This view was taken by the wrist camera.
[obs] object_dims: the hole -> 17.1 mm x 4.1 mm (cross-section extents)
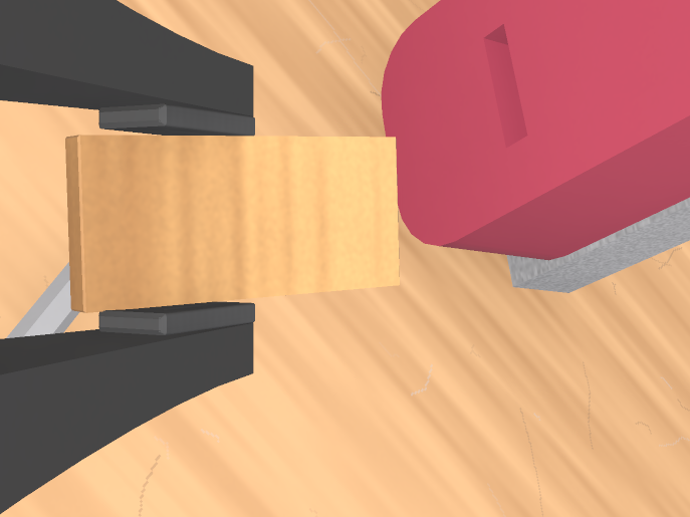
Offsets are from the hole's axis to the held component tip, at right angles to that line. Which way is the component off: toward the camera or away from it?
Toward the camera, 16.1 mm.
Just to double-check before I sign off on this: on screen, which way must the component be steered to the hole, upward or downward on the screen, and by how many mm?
Upward, 17.8 mm
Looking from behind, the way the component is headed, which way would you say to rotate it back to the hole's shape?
Counterclockwise.
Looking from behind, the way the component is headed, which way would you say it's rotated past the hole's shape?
Clockwise.
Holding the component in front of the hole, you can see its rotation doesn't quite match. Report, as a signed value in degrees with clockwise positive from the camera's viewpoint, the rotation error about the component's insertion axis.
+22 degrees
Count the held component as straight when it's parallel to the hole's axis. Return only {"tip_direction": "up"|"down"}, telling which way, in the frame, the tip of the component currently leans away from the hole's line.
{"tip_direction": "up"}
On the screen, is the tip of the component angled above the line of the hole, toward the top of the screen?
Yes
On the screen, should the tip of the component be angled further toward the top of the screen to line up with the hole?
No
